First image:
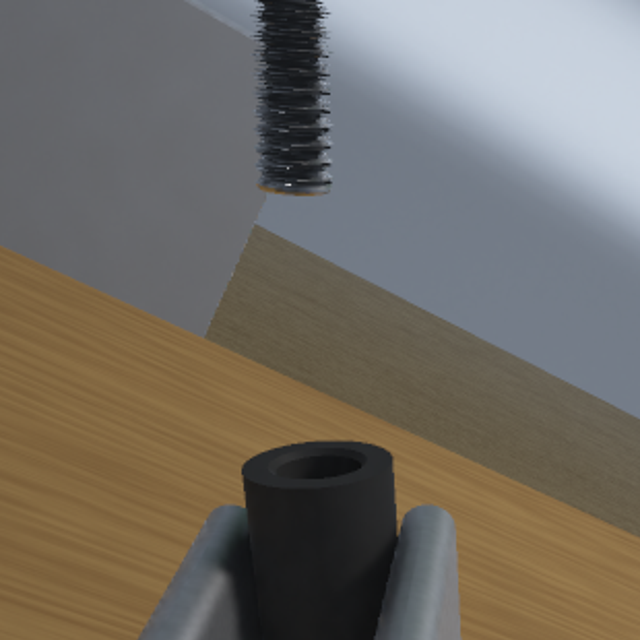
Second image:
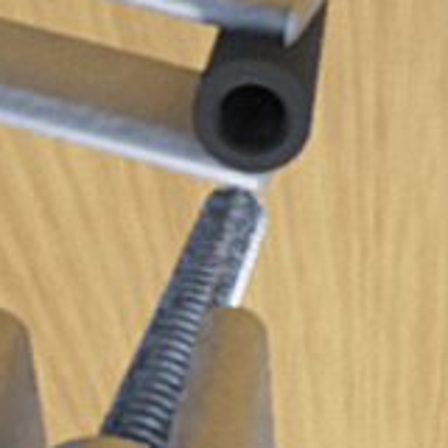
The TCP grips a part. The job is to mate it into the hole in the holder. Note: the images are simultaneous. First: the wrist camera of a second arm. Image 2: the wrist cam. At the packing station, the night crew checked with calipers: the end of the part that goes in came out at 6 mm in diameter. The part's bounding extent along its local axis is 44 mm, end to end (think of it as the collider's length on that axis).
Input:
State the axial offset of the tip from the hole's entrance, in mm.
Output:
22.2 mm
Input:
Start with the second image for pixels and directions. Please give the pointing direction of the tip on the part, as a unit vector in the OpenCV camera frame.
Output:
[0.11, -0.56, 0.82]
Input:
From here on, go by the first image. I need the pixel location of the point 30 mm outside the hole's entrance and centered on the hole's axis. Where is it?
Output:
[282, 80]
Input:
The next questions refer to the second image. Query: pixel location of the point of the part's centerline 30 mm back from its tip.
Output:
[148, 422]
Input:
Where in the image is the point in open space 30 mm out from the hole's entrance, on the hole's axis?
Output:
[220, 250]
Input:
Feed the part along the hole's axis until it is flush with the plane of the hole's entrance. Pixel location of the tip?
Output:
[257, 119]
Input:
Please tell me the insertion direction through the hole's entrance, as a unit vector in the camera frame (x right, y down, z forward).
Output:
[0.00, -0.49, 0.87]
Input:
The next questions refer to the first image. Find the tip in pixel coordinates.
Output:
[294, 189]
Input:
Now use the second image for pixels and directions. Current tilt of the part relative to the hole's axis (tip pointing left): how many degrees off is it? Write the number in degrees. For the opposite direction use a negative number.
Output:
-5
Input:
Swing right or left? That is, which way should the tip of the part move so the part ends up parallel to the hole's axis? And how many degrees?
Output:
left, 5 degrees
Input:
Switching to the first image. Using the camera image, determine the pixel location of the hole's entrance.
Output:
[318, 462]
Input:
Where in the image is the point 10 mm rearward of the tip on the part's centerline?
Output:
[291, 48]
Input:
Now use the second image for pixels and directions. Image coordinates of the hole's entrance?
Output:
[251, 118]
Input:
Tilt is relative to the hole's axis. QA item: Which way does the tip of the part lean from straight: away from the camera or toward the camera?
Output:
The tip leans 6° toward the camera.
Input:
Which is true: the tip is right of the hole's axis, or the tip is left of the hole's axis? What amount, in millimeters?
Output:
right, 0.5 mm
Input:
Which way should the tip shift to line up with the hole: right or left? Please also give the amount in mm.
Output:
left, 0.5 mm
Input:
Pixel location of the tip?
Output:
[235, 211]
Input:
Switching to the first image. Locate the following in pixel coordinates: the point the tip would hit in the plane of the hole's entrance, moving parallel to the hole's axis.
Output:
[319, 460]
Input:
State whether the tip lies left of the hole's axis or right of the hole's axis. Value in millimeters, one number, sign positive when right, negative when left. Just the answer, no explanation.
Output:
0.1
